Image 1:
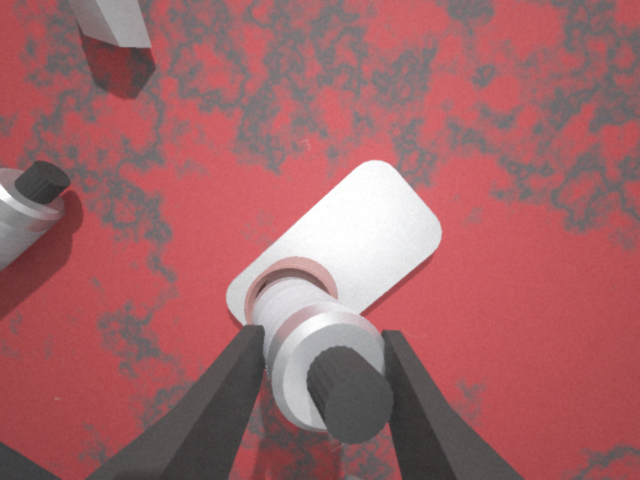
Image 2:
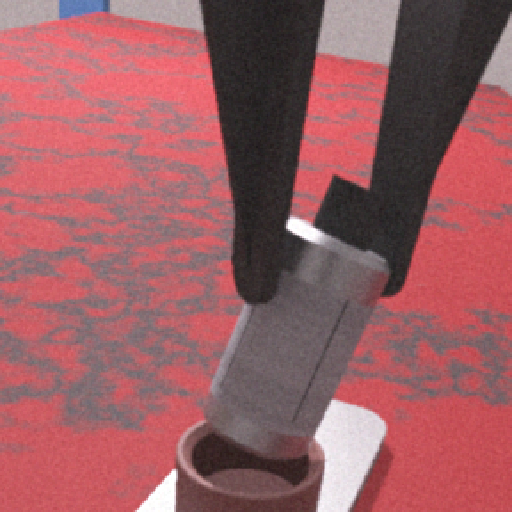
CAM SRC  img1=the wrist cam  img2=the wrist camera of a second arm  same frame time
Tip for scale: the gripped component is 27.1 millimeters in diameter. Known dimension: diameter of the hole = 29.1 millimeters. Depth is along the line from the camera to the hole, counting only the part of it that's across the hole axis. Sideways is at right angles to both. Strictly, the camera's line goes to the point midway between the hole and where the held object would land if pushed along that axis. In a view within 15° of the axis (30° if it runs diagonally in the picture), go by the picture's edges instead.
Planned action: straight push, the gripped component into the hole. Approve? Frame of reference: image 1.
No. Swing the gripped component's back end 17° left and 12° away from the camera, pivoting on its leading end. Then slide it straight in.
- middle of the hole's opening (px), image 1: (290, 310)
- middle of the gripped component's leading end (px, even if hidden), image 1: (288, 312)
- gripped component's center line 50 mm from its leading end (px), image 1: (335, 375)
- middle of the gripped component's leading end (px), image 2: (252, 435)
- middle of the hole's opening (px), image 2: (252, 451)
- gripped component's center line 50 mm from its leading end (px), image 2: (338, 240)
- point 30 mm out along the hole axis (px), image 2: (263, 340)
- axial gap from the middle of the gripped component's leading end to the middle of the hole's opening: 4.3 mm
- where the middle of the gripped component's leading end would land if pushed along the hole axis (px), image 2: (251, 450)
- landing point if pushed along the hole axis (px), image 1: (290, 309)
